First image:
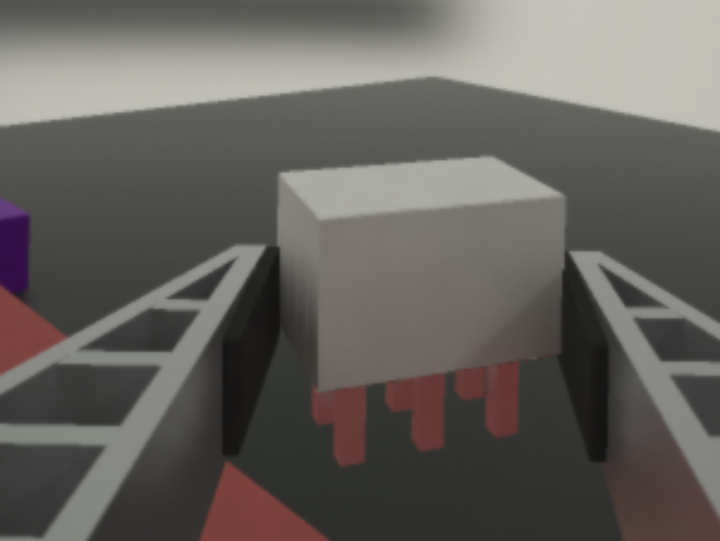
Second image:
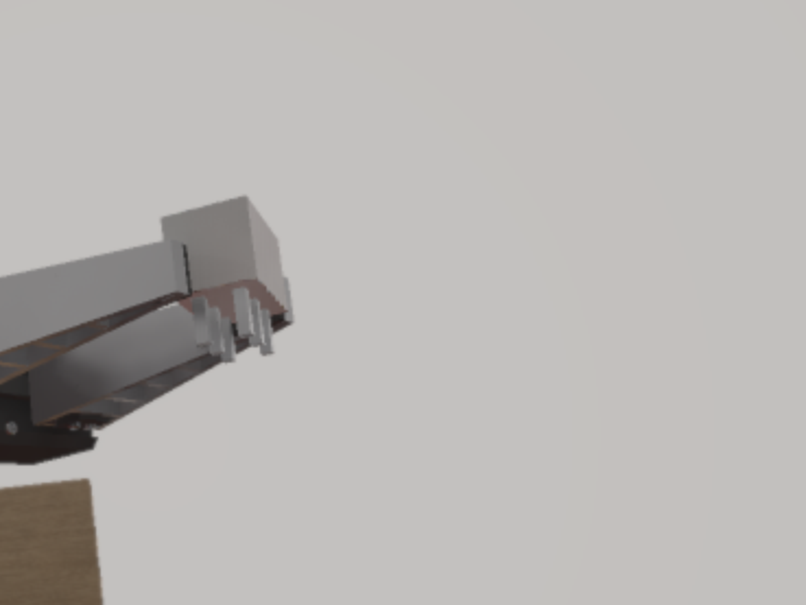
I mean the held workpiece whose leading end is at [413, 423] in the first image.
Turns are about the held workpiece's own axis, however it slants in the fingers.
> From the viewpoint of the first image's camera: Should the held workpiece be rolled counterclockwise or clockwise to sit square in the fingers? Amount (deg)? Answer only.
clockwise, 21°
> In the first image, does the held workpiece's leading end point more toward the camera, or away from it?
away
